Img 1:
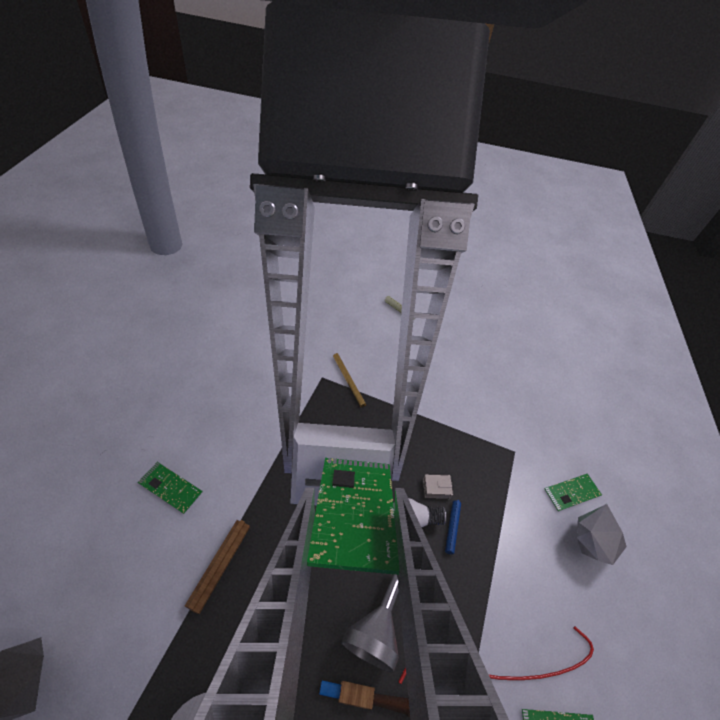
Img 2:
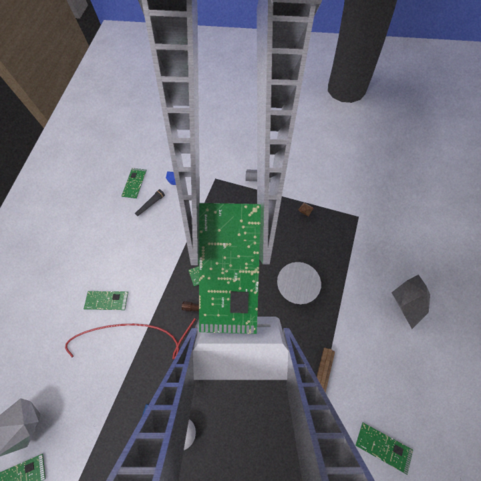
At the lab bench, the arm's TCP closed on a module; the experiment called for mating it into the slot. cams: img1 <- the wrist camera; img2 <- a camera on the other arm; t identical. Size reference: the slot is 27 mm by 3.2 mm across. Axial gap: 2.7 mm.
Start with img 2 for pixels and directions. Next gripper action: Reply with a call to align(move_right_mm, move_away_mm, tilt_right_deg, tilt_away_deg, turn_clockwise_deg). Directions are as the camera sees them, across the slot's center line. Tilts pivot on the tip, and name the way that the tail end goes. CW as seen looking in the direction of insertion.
align(6.8, 11.8, -1, -2, -1)
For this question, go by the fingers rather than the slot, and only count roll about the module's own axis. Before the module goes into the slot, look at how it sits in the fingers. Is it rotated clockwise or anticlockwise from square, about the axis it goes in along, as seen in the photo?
It's rotated clockwise from square.
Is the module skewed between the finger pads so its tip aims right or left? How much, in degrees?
1 degree left
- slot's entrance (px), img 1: (338, 484)
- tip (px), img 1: (357, 462)
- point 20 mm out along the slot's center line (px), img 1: (336, 513)
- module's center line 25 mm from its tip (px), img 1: (355, 499)
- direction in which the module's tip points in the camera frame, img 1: [0.01, -0.29, 0.96]
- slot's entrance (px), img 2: (242, 325)
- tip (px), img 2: (228, 332)
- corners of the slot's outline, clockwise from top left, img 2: (215, 323), (270, 323), (271, 327), (214, 327)
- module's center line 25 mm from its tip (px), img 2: (228, 278)
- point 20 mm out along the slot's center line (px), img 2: (242, 286)
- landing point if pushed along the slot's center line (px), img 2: (228, 338)
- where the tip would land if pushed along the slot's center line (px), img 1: (357, 459)
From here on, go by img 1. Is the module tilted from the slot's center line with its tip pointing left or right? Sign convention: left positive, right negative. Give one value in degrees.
-1
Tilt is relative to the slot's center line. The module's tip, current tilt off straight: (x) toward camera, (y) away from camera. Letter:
x
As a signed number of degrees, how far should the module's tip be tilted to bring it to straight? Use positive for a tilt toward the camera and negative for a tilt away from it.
-2°
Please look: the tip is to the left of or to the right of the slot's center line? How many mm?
7.2 mm right
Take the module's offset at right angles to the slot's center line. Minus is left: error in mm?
7.2 mm
